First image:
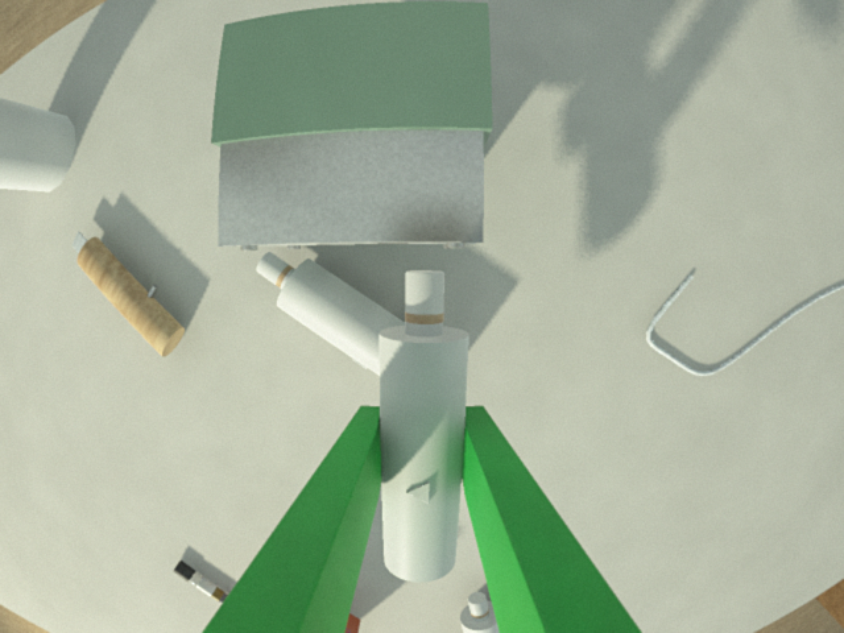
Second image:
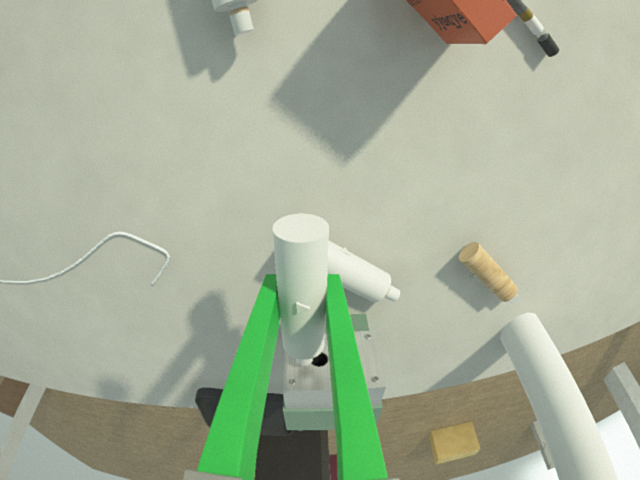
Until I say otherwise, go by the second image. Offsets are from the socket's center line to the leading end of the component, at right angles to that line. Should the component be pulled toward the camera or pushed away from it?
pushed
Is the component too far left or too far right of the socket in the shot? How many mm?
Left, 9 mm
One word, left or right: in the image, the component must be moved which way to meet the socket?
right
